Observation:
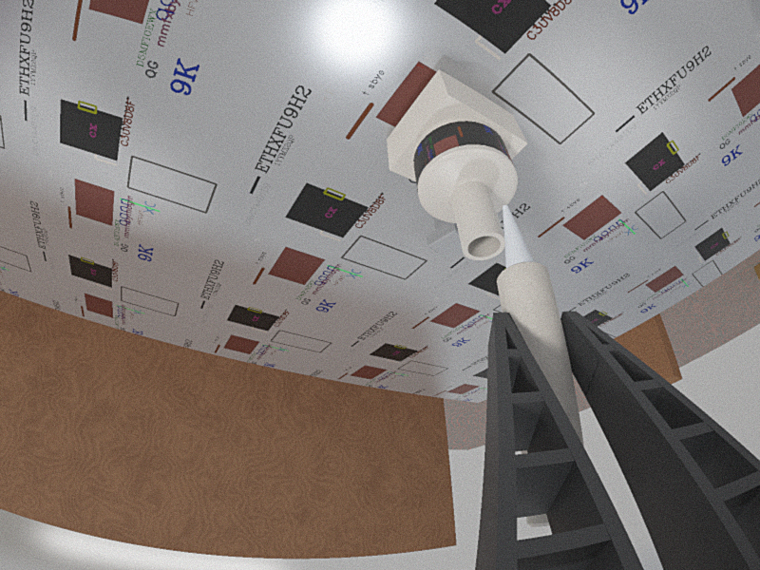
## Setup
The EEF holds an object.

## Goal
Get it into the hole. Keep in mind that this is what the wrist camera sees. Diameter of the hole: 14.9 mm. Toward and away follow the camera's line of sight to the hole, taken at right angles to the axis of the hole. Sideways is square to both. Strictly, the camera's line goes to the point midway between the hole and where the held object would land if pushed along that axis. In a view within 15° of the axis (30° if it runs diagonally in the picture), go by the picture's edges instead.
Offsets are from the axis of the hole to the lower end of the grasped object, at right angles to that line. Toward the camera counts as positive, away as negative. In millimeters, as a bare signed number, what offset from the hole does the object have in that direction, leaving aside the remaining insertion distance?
26.2

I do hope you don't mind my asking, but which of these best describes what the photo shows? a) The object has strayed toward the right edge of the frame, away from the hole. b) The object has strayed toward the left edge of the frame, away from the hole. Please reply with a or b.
a

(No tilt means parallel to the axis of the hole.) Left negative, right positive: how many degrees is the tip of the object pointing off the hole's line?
3°

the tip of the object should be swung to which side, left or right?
left

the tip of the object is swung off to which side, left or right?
right
